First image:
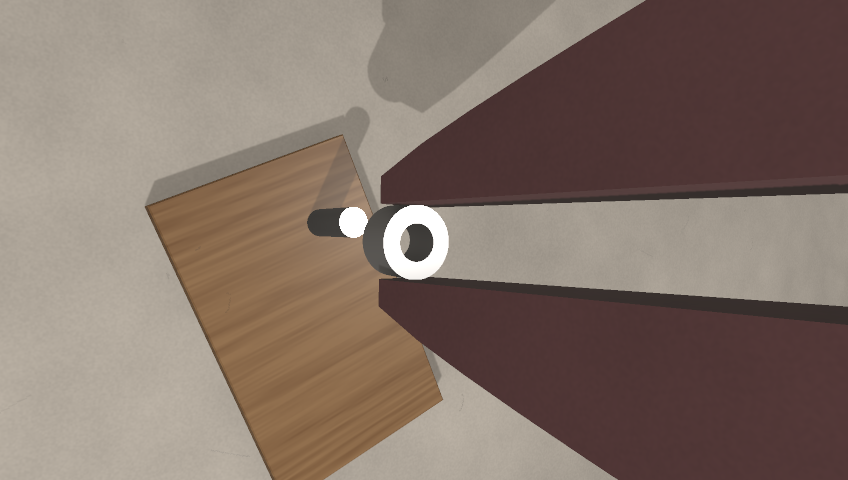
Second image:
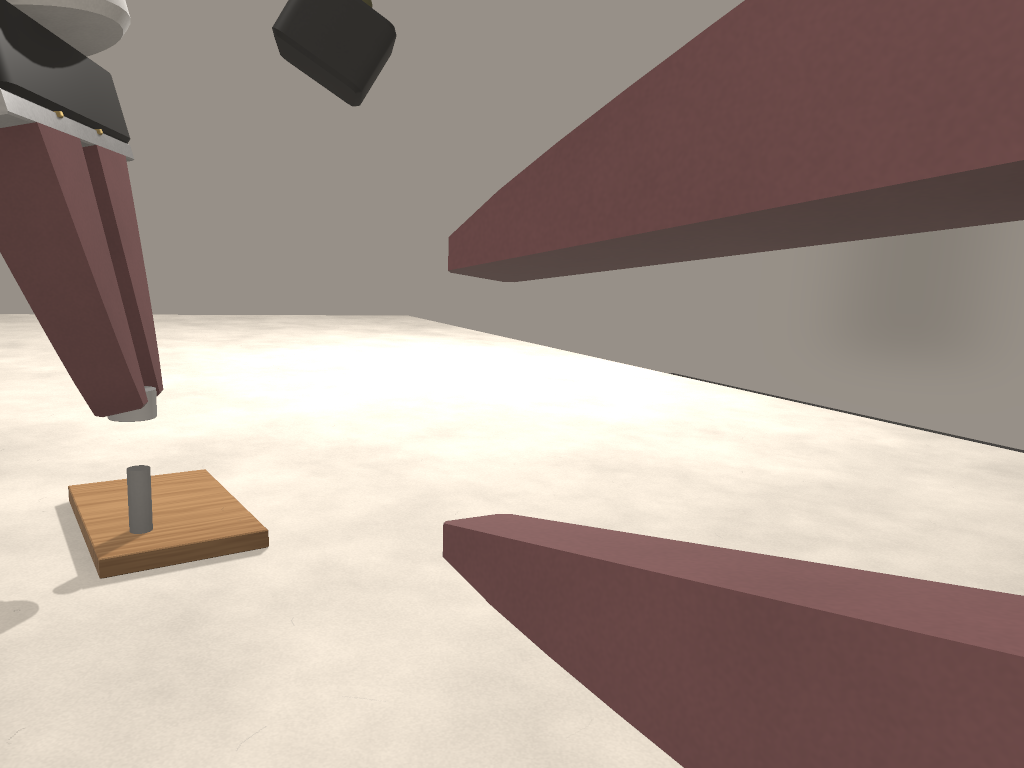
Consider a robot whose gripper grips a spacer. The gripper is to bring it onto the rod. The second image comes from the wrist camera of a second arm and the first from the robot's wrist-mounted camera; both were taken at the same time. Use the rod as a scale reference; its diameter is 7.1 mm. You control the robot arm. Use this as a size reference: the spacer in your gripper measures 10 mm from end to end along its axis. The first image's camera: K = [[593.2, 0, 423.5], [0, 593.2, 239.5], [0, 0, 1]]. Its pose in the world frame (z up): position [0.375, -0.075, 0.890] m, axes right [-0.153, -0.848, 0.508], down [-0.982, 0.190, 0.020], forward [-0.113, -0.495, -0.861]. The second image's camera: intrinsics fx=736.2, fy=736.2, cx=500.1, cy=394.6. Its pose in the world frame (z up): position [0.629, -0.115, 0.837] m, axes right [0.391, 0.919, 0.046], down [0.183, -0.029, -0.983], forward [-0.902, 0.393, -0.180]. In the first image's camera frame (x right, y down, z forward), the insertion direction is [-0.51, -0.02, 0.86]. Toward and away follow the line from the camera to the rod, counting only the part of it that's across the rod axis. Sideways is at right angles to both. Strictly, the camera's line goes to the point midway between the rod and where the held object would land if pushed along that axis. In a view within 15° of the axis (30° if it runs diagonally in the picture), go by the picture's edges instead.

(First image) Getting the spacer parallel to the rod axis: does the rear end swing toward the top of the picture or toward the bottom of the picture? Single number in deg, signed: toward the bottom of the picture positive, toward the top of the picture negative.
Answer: -1
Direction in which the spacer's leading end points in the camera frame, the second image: [-0.04, 0.99, 0.16]
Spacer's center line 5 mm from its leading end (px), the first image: [405, 241]
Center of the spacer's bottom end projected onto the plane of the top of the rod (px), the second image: [134, 464]
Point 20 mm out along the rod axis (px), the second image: [135, 408]
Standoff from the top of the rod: 16.2 mm
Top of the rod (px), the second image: [138, 468]
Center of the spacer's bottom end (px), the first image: [394, 240]

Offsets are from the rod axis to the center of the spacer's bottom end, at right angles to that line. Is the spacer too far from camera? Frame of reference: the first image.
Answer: Yes

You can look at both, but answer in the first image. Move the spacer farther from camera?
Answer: No
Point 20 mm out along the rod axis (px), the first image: [393, 221]
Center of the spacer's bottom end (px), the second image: [132, 417]
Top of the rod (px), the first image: [353, 222]
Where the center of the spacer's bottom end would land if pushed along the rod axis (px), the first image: [361, 239]

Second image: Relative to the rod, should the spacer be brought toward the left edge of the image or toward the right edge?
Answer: It should be brought toward the right edge.

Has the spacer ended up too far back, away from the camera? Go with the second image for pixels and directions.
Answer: Yes

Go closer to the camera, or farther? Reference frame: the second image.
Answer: Closer.
